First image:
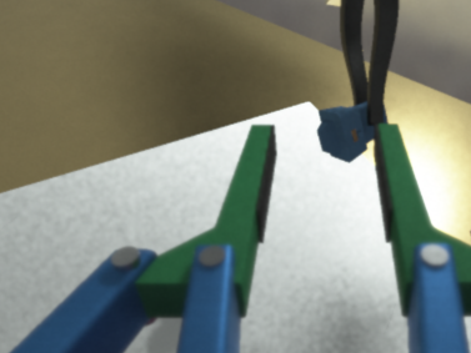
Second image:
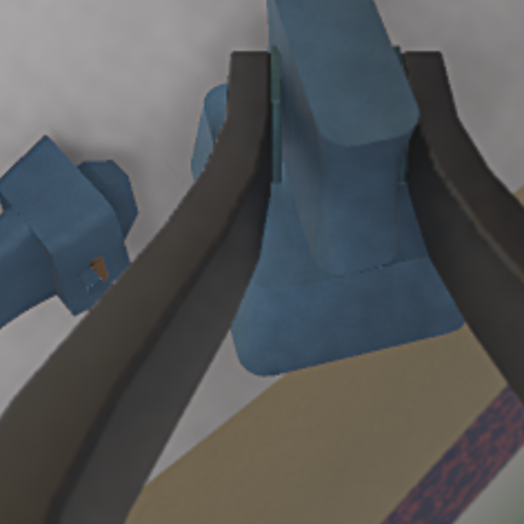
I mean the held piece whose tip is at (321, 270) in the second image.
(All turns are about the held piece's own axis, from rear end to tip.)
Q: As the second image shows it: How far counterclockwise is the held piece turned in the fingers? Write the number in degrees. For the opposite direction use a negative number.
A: 14
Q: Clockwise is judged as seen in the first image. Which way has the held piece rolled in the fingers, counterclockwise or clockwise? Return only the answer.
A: clockwise
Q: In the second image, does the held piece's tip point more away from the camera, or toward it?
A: away
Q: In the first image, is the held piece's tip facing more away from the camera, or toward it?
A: toward
